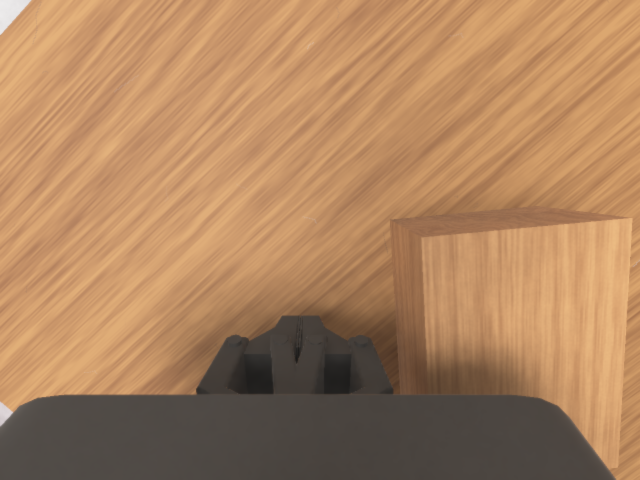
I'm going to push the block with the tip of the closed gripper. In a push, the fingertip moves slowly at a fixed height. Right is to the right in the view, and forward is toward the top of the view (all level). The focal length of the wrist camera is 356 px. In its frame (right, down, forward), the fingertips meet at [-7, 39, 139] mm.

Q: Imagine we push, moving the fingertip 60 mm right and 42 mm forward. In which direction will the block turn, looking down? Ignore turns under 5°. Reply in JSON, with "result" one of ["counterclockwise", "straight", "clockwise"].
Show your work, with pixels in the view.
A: The push goes from [301, 339] to [462, 232].
In the view, it goes mostly right.
The center of mass is at [490, 329]. Projected to the push's height, it's at [481, 321].
The push's line passes above the center of mass.
Pushing right, above the center of mass, turns it clockwise.
Answer: {"result": "clockwise"}

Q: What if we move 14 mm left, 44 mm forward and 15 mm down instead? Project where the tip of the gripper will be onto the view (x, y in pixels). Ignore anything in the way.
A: [268, 224]

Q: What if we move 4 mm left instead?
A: [289, 339]

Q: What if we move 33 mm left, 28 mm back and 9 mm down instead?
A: [225, 393]

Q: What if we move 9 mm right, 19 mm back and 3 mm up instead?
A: [324, 387]

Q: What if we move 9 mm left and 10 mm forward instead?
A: [277, 316]

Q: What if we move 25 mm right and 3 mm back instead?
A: [365, 346]

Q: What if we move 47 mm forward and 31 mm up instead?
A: [294, 231]
